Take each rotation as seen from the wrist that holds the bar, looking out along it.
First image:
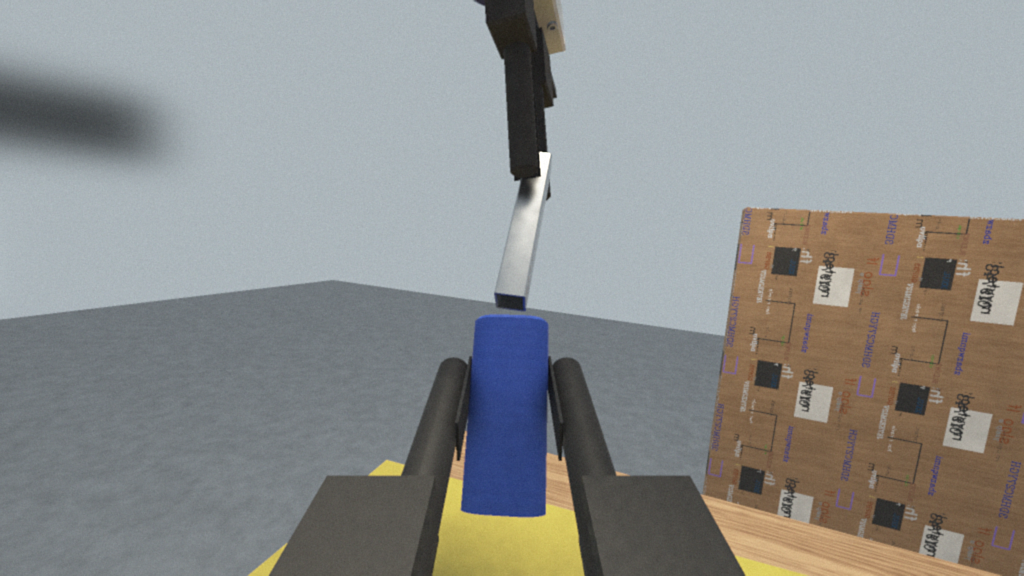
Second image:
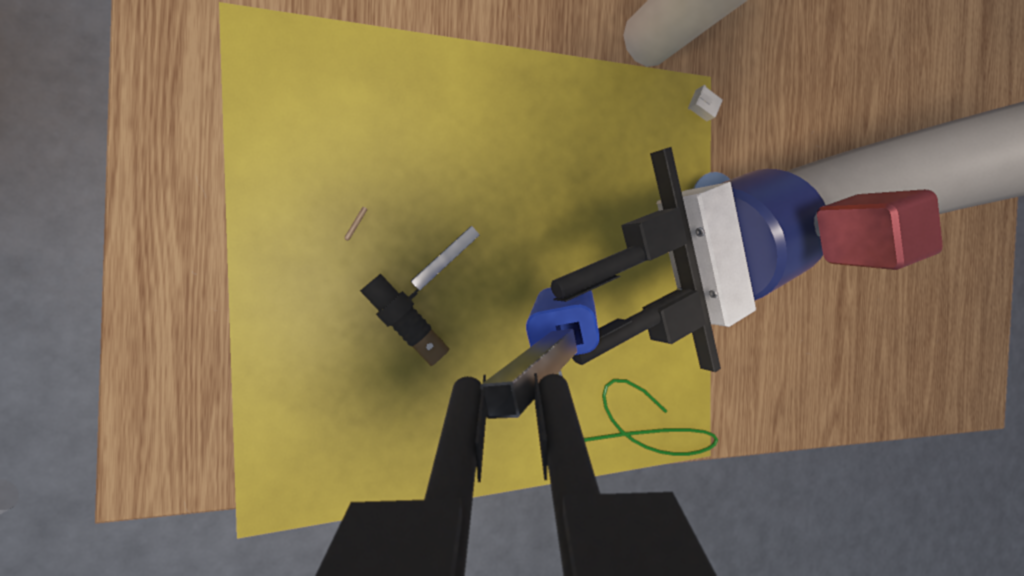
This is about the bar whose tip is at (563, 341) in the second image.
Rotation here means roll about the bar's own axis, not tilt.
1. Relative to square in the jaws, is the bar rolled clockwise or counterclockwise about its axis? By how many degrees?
11° counterclockwise
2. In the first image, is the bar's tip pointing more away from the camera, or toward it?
Toward
